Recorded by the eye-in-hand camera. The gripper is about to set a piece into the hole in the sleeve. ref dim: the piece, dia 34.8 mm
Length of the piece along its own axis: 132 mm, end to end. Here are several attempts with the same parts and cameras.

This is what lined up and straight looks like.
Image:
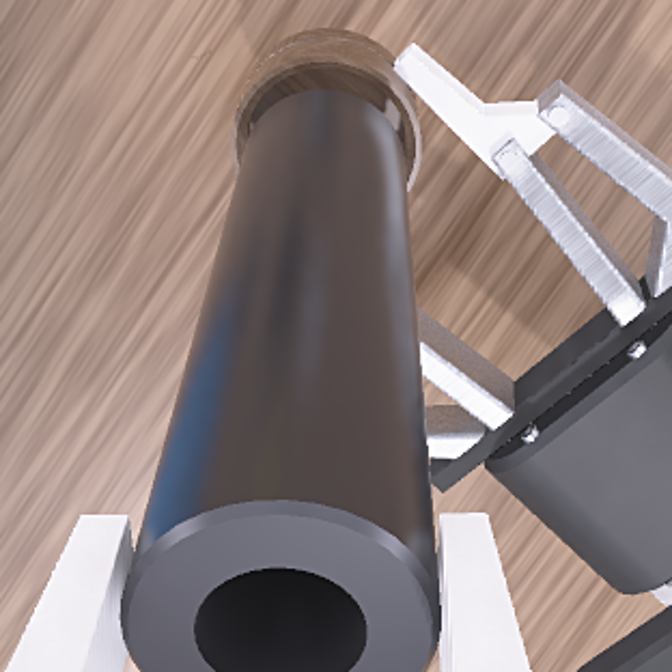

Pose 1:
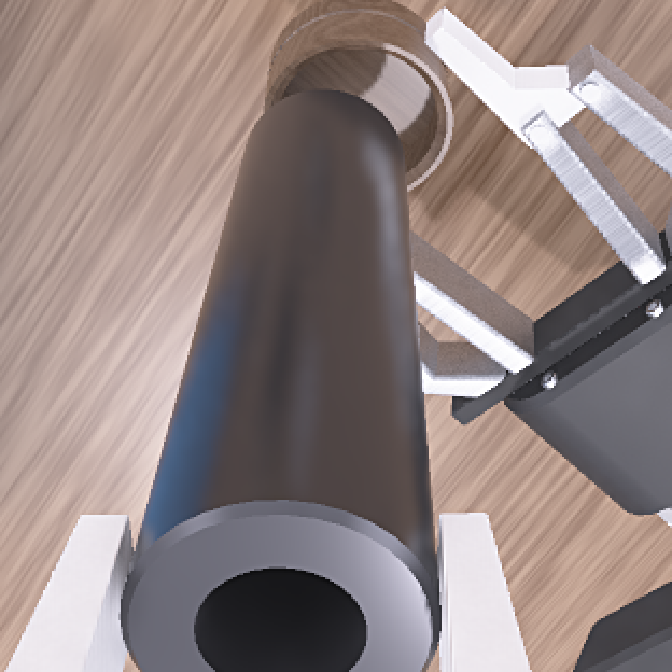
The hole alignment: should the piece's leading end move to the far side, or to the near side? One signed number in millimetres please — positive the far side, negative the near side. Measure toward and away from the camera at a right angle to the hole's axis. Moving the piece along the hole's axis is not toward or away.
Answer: -1.6

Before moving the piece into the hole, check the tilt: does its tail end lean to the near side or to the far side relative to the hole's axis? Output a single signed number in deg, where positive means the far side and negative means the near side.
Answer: -11

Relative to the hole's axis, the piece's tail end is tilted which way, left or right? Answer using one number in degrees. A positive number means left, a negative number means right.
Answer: 1

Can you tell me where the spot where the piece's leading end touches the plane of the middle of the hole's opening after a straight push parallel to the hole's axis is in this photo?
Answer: (325, 131)

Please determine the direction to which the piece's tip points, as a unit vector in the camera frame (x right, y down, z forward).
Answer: [-0.02, -0.46, 0.89]

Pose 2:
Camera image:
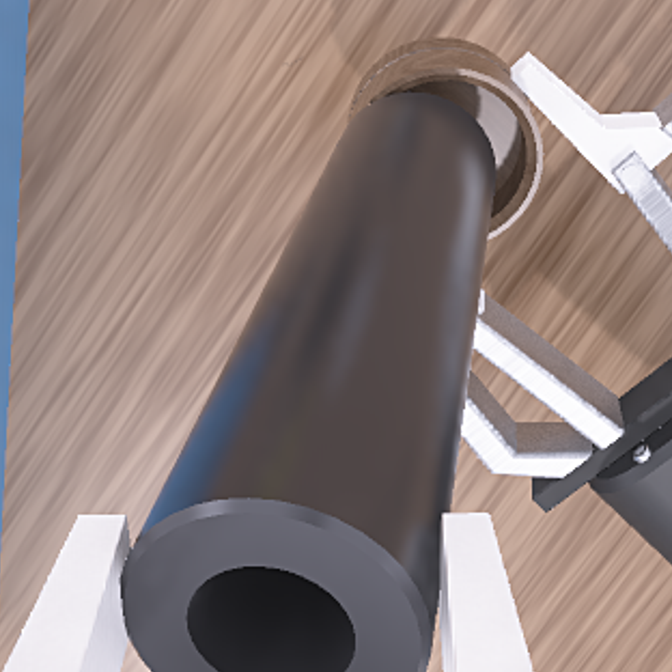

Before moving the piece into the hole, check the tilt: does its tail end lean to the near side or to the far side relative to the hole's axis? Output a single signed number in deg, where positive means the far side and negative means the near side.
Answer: -2

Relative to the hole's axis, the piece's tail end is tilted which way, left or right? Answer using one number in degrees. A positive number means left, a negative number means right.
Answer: 9

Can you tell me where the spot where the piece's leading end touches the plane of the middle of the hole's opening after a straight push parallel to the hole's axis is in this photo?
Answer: (414, 164)

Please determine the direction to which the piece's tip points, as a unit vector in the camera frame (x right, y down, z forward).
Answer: [0.14, -0.45, 0.88]
